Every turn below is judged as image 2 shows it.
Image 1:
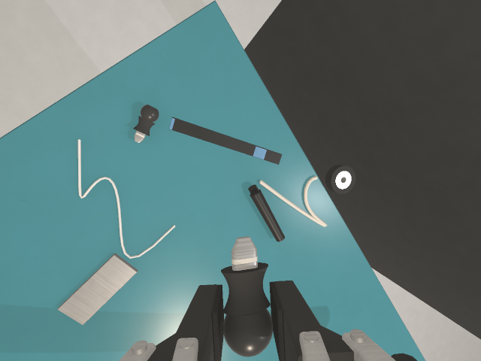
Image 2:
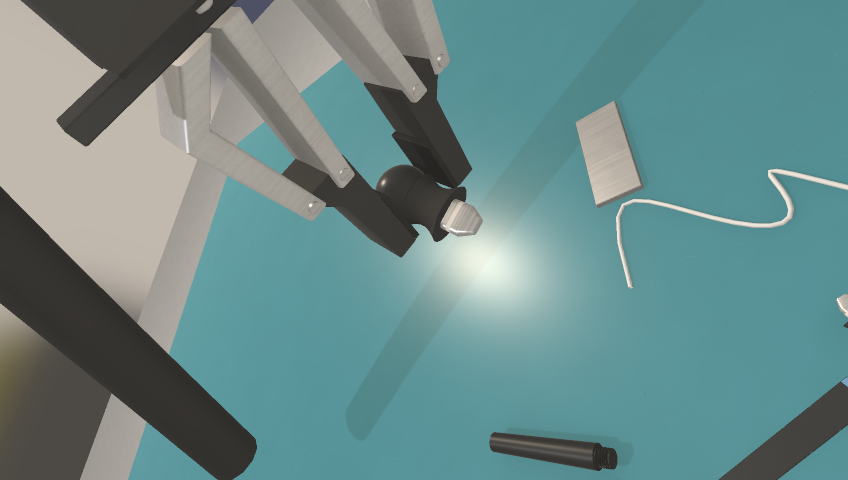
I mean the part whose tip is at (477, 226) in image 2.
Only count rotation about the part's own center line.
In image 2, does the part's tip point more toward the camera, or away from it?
Toward
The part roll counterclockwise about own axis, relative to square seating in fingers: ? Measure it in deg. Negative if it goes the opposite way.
14
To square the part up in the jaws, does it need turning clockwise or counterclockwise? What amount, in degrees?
Clockwise, 14°
